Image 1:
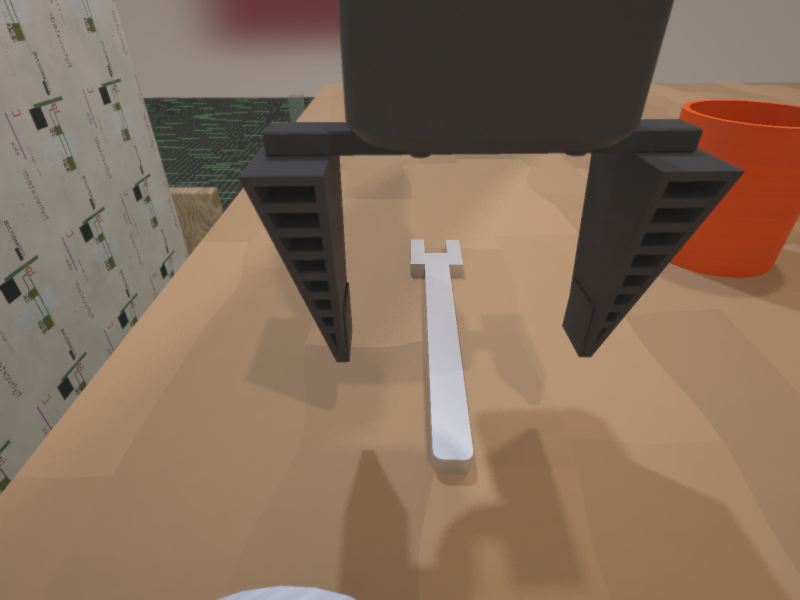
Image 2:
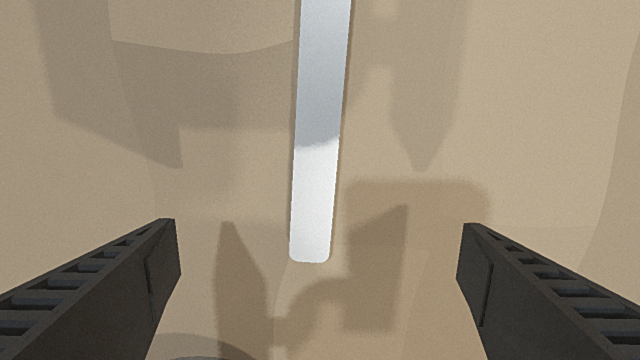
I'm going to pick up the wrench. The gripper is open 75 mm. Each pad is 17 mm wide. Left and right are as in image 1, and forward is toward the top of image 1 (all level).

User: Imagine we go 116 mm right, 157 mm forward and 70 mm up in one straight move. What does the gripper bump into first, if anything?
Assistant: Nothing
